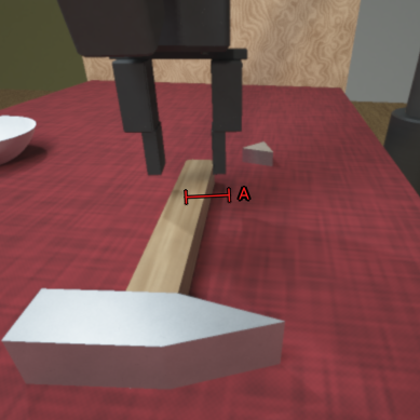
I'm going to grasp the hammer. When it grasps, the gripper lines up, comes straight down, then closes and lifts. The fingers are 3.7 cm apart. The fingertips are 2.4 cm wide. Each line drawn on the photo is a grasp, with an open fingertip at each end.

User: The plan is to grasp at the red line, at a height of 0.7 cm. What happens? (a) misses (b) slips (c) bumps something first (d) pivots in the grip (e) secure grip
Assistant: c
